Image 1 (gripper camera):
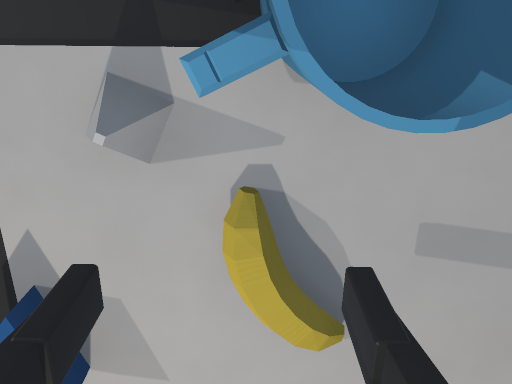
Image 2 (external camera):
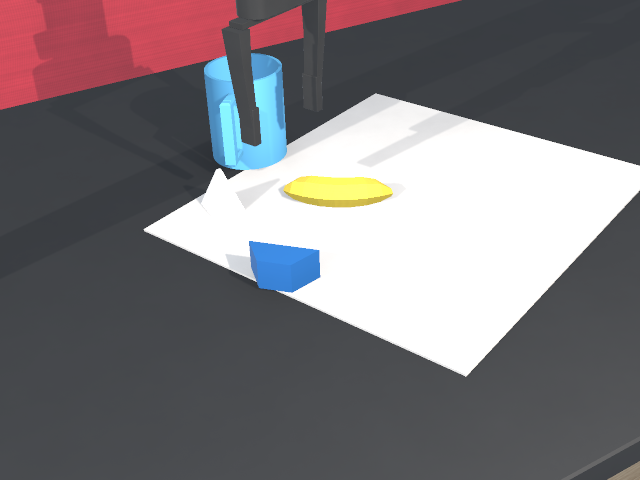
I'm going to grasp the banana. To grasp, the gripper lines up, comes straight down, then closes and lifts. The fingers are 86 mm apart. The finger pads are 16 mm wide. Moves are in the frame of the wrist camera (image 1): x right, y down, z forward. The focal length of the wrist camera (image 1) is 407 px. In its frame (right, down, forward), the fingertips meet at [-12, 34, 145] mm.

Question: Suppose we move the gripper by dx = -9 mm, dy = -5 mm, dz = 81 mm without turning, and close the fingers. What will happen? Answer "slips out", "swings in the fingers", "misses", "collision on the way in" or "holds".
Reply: holds
